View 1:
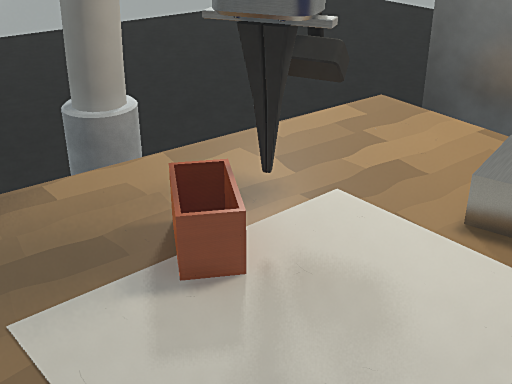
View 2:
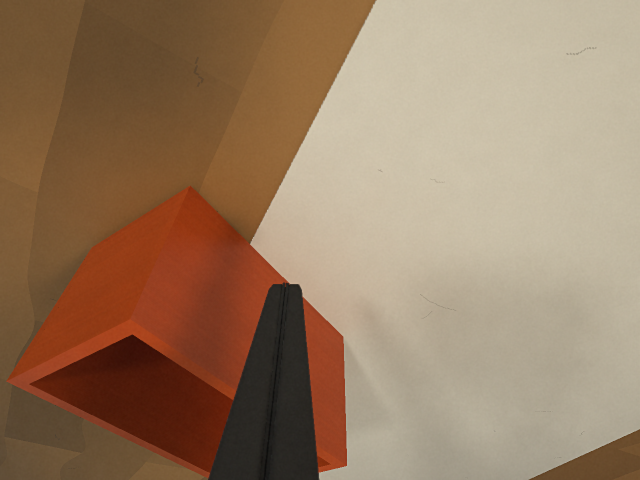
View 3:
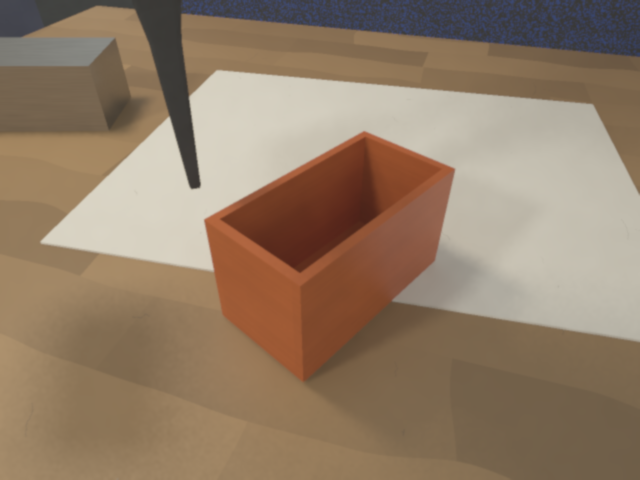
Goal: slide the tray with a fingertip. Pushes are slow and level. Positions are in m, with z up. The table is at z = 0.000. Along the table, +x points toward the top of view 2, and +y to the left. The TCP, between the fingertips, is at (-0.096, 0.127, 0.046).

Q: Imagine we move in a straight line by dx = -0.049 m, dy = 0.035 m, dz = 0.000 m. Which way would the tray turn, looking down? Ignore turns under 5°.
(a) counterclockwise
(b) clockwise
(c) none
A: a

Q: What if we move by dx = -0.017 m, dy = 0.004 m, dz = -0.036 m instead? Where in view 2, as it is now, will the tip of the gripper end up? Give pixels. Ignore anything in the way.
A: (287, 241)

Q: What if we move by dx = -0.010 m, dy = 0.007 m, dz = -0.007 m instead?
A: (263, 295)

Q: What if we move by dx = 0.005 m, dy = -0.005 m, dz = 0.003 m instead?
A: (307, 283)

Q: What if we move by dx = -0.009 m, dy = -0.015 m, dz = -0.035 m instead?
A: (344, 224)

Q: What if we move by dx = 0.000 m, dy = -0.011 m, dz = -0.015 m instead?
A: (333, 247)

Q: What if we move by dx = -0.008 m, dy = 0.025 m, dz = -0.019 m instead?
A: (202, 258)
